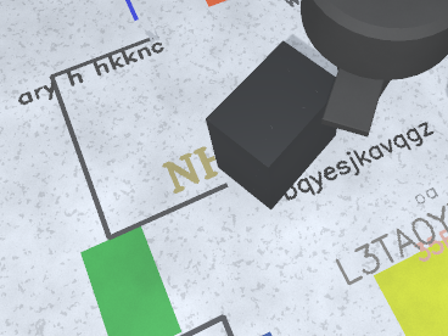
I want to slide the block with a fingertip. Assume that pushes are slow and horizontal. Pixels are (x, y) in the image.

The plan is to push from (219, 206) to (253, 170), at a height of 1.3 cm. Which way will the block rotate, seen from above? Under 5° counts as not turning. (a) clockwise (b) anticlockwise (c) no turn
c
